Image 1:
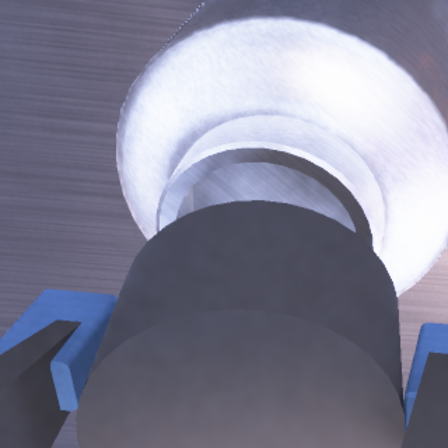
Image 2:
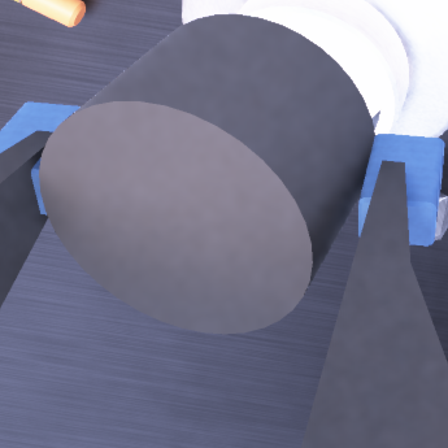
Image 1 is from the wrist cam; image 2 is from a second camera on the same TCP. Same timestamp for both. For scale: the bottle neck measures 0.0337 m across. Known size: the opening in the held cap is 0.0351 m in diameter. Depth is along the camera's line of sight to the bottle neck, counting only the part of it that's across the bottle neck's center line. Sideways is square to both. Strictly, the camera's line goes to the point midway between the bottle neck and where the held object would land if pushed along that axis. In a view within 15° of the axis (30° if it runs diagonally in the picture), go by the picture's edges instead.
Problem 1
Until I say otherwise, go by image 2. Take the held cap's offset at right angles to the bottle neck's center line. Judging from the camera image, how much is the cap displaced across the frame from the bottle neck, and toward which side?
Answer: 3.6 mm toward the left

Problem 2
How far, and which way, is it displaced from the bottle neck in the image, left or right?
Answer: 3.6 mm left

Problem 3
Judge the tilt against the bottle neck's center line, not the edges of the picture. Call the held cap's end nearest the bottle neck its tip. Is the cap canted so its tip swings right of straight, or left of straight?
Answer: Right

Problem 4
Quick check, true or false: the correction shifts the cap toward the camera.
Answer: False
